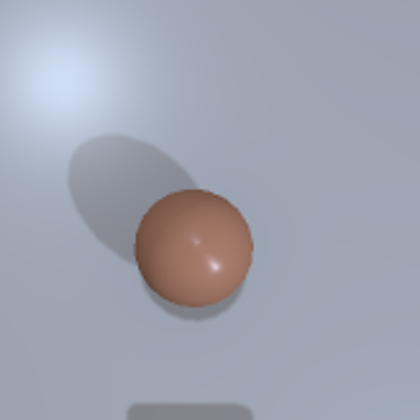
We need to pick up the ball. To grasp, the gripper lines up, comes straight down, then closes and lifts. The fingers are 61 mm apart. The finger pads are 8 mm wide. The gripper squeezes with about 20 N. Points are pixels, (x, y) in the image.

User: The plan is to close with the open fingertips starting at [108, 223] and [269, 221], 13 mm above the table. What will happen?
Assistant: It's held firmly, and lifts cleanly.
